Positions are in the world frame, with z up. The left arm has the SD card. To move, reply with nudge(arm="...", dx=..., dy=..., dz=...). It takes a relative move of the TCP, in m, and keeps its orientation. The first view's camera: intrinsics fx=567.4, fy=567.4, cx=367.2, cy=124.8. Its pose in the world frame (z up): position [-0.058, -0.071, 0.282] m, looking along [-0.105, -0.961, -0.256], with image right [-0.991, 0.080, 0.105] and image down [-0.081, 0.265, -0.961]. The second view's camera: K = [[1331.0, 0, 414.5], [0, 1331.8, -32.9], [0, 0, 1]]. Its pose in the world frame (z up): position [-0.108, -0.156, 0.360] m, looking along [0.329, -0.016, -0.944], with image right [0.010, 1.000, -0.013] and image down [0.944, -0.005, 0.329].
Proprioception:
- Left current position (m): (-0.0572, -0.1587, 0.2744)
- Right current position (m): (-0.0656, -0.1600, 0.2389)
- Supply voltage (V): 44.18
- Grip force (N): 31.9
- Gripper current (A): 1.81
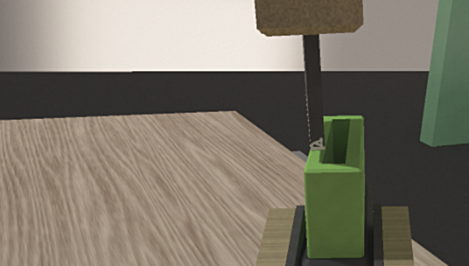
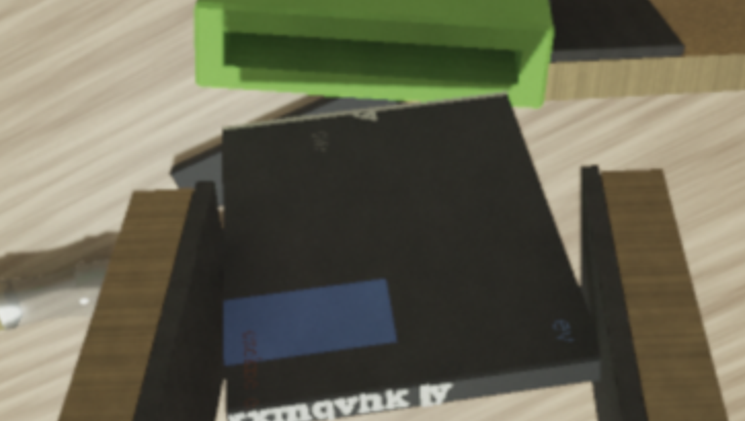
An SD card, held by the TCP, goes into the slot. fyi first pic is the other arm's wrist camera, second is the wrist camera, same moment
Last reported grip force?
31.9 N

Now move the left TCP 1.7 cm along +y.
nudge(arm="left", dx=0.0000, dy=0.0170, dz=0.0000)
